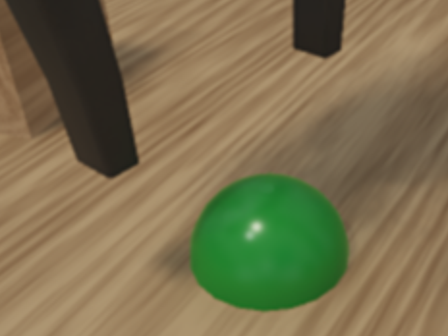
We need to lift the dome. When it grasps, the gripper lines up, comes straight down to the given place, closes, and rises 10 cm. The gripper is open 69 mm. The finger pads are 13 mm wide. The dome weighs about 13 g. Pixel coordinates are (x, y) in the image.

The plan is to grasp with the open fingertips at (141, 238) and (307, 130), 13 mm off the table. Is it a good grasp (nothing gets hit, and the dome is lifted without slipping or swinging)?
No.
